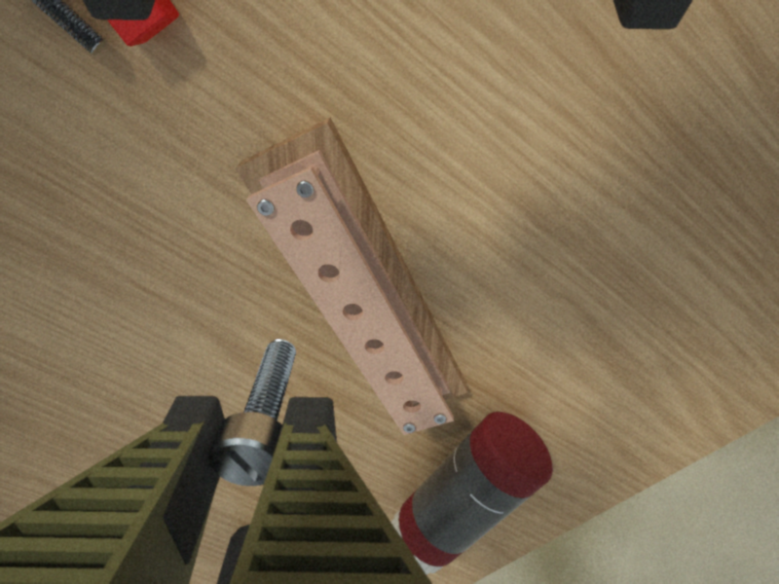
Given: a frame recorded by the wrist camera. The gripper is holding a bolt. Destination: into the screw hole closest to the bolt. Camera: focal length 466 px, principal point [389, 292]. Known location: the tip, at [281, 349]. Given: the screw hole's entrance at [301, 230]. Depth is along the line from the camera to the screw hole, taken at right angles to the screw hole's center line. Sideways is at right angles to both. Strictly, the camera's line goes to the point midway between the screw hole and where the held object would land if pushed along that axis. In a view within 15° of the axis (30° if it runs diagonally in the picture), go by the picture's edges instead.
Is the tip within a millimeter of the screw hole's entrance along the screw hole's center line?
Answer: No
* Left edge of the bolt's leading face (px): [267, 345]
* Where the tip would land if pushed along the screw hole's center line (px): [319, 230]
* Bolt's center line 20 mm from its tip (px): [263, 406]
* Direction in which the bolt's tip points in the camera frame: [0.02, -0.56, 0.83]
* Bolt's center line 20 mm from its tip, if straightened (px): [263, 406]
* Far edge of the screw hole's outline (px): [298, 239]
